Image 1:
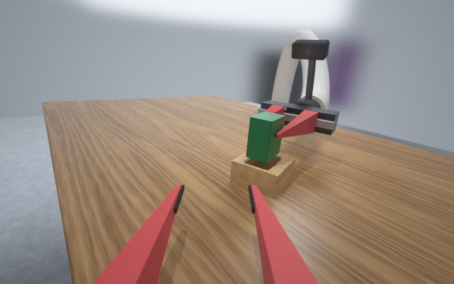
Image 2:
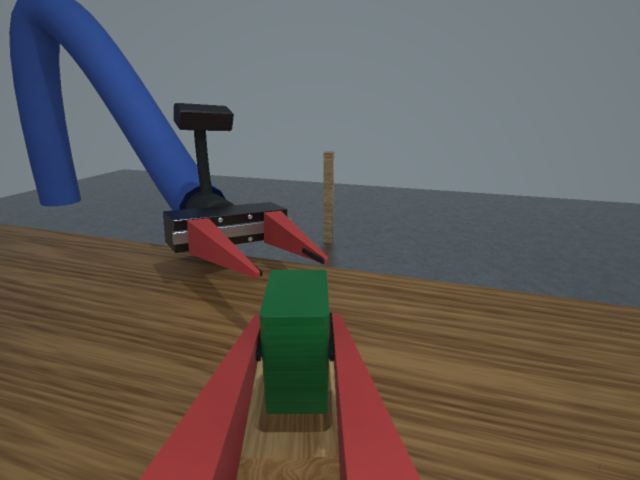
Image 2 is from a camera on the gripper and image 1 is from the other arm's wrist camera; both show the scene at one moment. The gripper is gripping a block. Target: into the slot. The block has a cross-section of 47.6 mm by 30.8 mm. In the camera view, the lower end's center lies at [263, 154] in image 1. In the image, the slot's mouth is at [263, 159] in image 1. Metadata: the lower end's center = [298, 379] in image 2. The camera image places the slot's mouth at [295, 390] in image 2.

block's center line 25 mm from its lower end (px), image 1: [265, 137]
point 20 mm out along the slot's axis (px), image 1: [265, 146]
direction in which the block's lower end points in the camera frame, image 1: [-0.07, 0.94, 0.34]
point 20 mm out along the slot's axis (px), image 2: [294, 360]
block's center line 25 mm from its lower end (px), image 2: [297, 340]
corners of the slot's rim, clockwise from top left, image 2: [269, 359], [326, 359], [328, 429], [256, 429]
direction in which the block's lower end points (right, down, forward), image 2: [0.00, 0.94, 0.35]
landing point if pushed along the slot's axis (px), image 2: [299, 390]
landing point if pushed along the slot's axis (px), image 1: [262, 159]
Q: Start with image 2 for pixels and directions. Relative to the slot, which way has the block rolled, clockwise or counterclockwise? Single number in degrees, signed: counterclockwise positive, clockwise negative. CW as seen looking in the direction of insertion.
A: 0
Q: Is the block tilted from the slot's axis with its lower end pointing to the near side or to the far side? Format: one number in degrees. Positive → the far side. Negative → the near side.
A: 0
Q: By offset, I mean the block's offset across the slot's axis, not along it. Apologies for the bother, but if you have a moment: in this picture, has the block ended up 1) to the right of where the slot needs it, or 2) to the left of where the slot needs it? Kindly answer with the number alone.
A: 1
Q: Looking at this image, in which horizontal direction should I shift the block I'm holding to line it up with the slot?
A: To the left.
